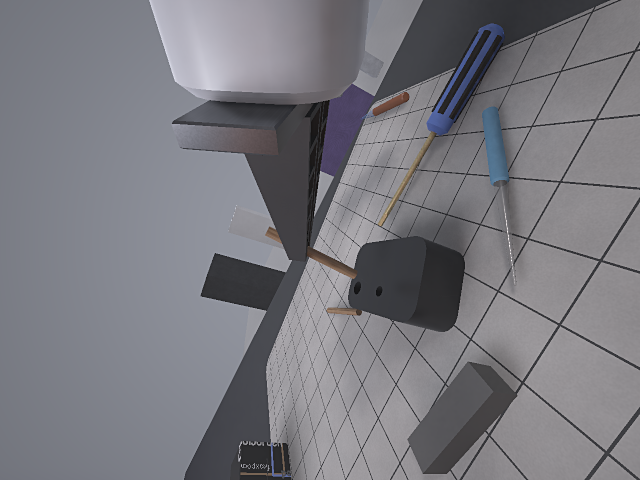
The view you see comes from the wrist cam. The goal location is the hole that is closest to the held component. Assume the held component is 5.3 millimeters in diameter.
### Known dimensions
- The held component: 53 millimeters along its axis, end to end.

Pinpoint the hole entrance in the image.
(379, 291)
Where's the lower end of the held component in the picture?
(354, 274)
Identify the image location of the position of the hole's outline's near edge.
(382, 292)
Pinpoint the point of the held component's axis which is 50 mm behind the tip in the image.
(272, 233)
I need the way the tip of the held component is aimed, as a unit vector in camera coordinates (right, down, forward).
[0.87, 0.45, 0.19]
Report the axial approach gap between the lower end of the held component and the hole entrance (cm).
1.5 cm
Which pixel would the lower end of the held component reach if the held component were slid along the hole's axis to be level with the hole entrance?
(377, 281)
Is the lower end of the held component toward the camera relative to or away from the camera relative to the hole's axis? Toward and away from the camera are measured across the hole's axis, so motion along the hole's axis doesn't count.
Away
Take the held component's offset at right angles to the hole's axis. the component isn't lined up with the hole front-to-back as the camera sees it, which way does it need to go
forward, toward the camera
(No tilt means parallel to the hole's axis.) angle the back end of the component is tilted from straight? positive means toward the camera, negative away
-7°
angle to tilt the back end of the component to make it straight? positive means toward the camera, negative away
+7°
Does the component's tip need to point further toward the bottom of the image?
No
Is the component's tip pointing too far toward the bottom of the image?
Yes
